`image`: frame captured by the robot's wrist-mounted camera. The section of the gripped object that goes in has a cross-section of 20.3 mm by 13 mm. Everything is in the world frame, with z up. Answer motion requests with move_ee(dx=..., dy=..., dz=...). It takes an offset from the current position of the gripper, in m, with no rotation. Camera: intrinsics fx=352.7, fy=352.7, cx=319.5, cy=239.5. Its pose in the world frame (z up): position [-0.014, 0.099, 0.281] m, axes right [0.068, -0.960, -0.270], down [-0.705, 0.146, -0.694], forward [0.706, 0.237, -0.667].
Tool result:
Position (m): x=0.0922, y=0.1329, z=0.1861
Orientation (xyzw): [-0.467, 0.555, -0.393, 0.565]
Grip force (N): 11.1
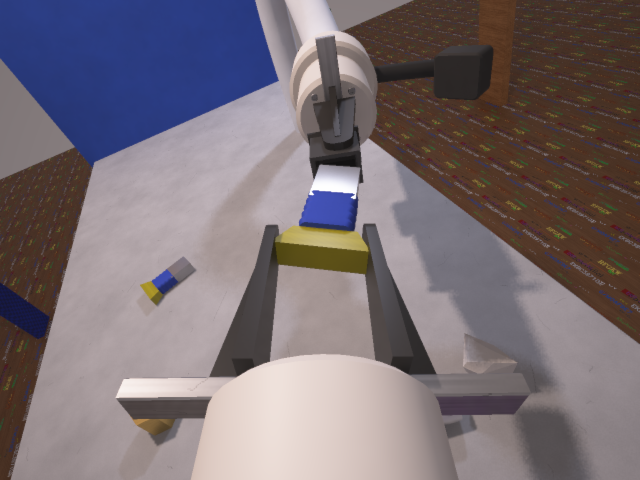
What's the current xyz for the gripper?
x=0.0922, y=0.1329, z=0.1861
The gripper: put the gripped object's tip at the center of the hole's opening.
move_ee(dx=0.0105, dy=0.0025, dz=-0.0029)
